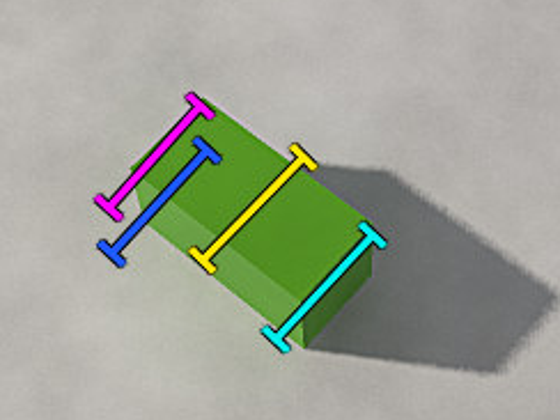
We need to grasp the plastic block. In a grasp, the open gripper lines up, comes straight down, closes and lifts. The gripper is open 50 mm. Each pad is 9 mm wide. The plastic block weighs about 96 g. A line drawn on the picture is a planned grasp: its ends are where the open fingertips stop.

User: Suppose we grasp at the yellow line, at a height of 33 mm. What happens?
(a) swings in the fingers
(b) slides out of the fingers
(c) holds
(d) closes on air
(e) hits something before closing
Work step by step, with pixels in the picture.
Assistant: Open fingertips: (202, 260) and (303, 157)
Way in: clear.
The fingers overlap it by 6 mm from their tips.
Width at the pads: 35 mm
Once gripped, the pads press on it head-on.
Weight: about 96 g
Center of mass: (253, 222), 2 mm horizontally from the middle of where it's gripped
The pads can hold that.
Answer: c
